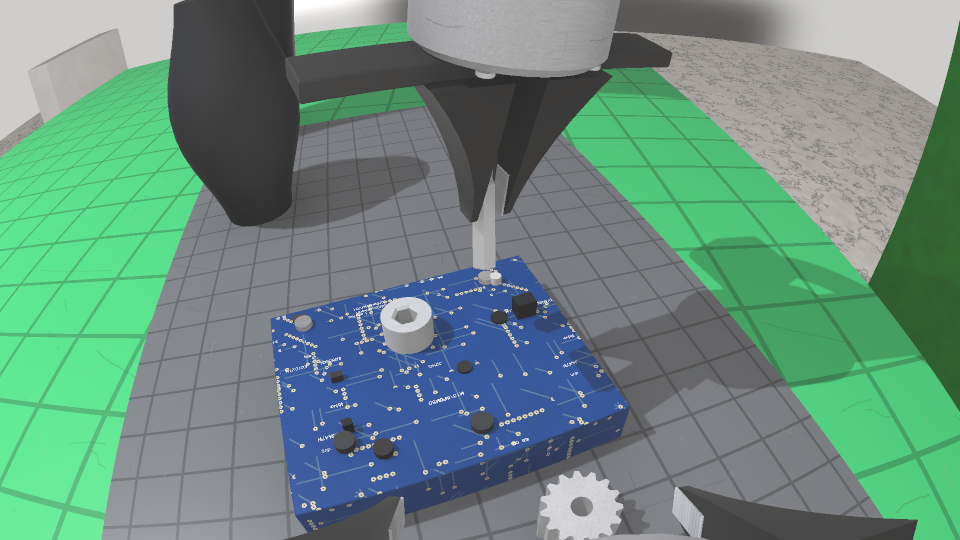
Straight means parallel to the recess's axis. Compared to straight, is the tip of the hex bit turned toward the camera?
Yes
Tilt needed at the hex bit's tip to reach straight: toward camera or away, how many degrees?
Away, 15.8°
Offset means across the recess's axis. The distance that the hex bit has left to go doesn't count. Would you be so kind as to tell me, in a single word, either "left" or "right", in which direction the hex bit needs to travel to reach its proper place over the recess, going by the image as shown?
left
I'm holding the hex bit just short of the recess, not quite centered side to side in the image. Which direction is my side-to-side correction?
Leftward.
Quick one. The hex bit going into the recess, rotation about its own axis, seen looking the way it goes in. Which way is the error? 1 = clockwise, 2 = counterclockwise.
2
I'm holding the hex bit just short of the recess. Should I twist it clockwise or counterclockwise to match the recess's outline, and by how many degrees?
Clockwise, 8.7 degrees.
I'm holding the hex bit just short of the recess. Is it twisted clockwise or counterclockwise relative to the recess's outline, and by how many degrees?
Counterclockwise, 8.7 degrees.
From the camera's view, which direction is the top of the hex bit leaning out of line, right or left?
Right
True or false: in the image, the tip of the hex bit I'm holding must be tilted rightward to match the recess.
True
